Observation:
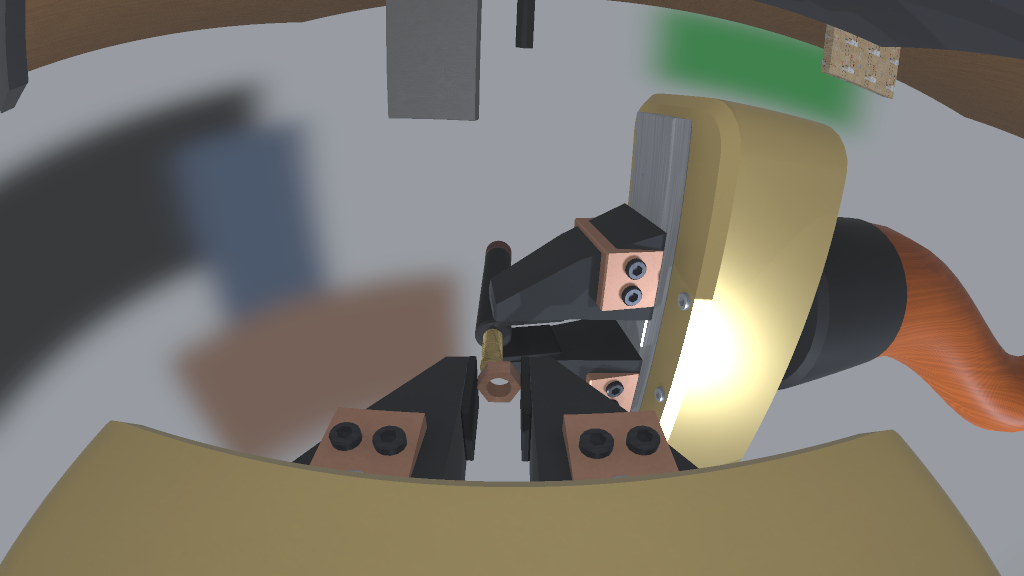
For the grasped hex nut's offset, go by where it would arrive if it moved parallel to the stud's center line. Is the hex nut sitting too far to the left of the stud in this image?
No
